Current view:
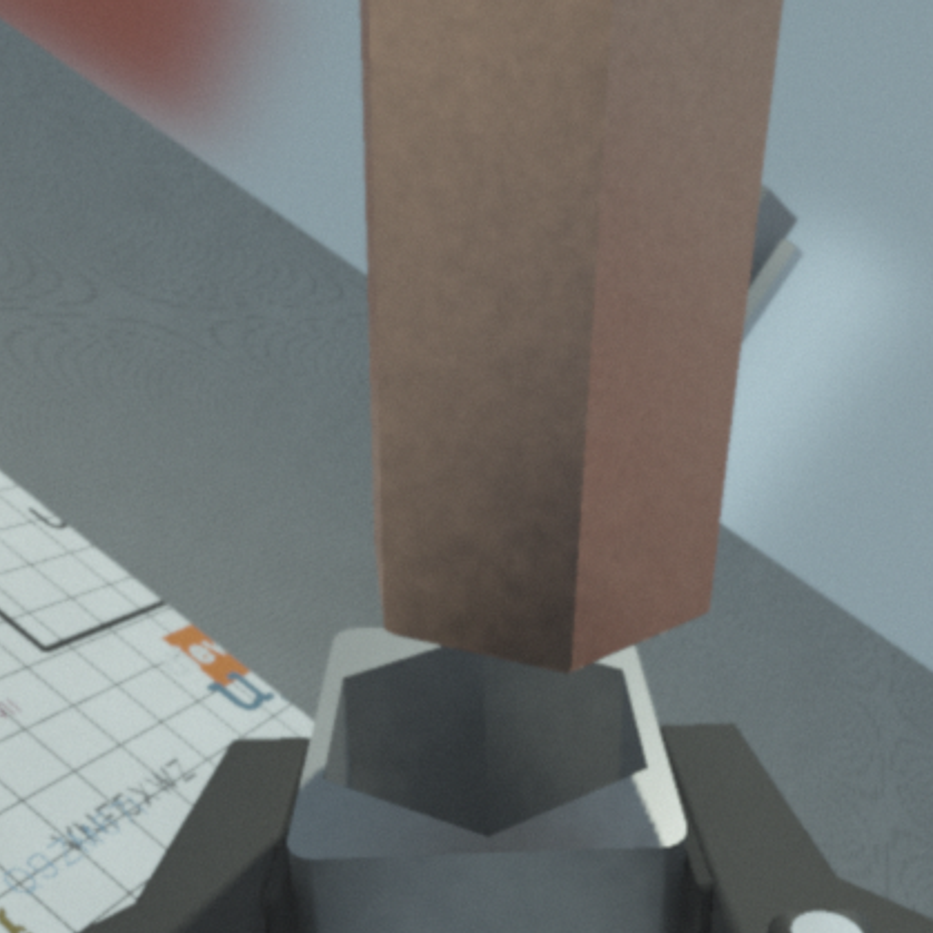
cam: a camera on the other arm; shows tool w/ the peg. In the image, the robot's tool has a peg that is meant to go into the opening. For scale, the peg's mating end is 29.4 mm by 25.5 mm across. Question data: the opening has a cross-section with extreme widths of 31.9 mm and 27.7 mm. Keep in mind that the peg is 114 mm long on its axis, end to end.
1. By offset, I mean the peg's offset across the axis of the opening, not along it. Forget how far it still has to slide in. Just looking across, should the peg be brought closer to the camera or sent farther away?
farther away
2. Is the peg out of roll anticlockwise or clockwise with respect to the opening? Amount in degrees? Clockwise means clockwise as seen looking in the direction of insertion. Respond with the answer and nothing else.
7 deg anticlockwise
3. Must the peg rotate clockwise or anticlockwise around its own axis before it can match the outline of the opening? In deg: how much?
7 deg clockwise
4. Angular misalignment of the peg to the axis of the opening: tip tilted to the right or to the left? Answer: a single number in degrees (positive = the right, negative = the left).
-2
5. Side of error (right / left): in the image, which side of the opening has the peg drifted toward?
Right
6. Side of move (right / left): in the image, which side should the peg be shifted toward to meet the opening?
Left
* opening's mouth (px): [484, 719]
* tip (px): [532, 586]
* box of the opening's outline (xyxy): [325, 637, 645, 829]
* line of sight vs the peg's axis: 63 deg
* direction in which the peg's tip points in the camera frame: [-0.03, 0.91, 0.41]
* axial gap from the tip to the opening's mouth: 15.1 mm
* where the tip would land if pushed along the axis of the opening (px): [533, 736]
